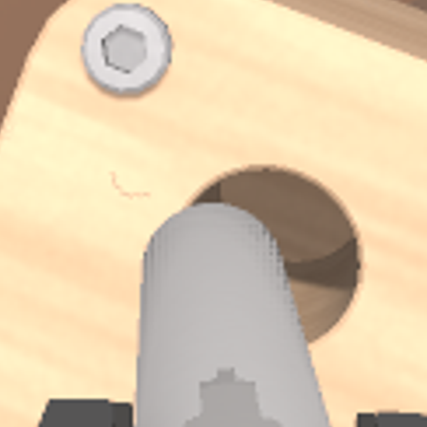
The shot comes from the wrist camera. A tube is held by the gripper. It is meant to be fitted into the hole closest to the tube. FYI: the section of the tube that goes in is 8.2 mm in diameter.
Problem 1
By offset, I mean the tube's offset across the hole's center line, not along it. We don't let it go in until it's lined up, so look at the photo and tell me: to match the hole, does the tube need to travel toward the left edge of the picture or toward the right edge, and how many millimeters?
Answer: Toward the right edge, 3 mm
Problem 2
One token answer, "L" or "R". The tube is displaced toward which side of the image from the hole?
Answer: L
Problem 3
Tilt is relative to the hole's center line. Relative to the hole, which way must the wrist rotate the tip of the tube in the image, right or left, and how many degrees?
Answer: Right, 7 degrees
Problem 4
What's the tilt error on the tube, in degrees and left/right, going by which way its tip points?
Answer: 7° left
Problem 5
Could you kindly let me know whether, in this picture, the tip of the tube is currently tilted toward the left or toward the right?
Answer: The tip is tilted toward the left.
